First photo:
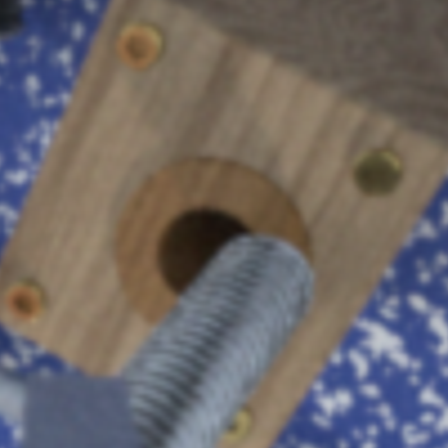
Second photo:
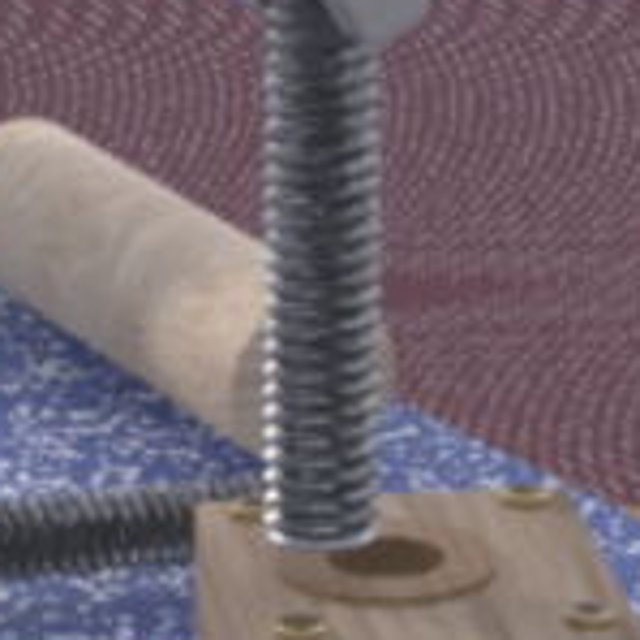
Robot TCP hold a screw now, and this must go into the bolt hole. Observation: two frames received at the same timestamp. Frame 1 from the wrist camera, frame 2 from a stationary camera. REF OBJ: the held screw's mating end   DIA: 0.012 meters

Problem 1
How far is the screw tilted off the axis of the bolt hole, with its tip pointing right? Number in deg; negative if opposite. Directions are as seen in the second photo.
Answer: 1

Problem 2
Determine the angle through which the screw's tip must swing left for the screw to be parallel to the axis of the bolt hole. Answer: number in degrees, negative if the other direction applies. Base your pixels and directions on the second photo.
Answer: 1

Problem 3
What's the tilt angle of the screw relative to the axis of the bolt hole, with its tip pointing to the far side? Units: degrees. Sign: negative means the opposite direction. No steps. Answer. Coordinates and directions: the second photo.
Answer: -2

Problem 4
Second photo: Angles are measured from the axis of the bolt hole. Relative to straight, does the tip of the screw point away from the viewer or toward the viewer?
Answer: toward

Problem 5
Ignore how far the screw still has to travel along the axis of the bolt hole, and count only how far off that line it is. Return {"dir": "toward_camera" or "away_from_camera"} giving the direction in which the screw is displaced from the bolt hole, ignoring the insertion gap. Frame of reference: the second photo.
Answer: {"dir": "toward_camera"}

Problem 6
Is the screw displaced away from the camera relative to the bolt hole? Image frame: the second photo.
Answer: No
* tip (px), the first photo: (263, 282)
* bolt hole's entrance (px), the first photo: (208, 259)
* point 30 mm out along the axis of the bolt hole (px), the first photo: (112, 363)
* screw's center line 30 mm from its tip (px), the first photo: (169, 404)
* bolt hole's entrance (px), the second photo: (385, 556)
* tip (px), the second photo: (322, 536)
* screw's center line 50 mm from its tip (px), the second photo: (321, 60)
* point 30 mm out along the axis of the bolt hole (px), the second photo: (391, 280)
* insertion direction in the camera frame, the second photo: [0.06, 0.91, 0.40]
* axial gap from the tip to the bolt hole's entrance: 4 mm
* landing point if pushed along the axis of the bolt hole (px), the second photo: (321, 569)
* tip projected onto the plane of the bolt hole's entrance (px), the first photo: (273, 270)
